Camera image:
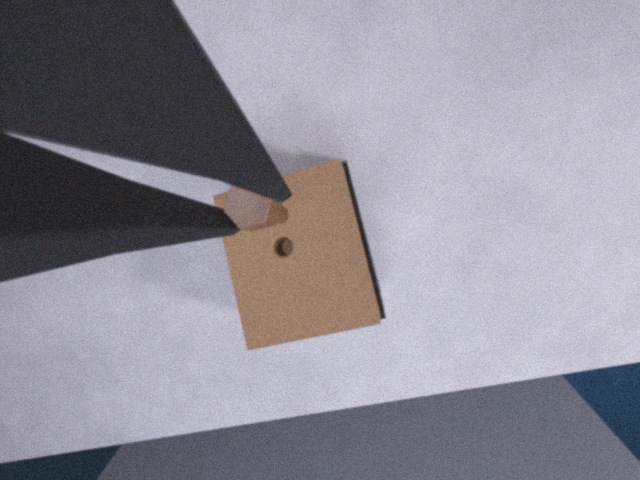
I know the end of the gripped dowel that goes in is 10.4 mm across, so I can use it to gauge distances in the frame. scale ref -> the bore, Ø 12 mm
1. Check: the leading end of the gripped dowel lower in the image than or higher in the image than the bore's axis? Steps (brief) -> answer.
Tip at [279, 214], bore at [282, 246]
Gap along the axis ≈ 9.9 mm
Pushed straight in, it lands at [284, 216]
Its miss has a component of 29.9 px up in the image
Scale that way ≈ 1.7 px/mm
Offset = 29.9 / 1.7 = 17.6 mm
Final answer: higher
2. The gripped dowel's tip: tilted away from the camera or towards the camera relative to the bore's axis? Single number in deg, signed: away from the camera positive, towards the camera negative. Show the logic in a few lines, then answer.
If it were straight, the gripped dowel would be seen about 18° from end-on
It's seen about 18° from end-on
Its back end leans 18 - 18 = 0°
Final answer: 0
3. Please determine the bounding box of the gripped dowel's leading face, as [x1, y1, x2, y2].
[270, 205, 288, 224]
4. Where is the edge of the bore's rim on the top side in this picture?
[283, 236]
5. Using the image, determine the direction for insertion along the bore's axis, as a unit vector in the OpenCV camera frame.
[0.18, 0.02, 0.98]
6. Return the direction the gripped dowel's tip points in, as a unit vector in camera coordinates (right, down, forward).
[0.17, 0.02, 0.99]
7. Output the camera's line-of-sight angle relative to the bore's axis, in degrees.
17°
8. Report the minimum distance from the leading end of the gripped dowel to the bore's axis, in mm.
17.7 mm
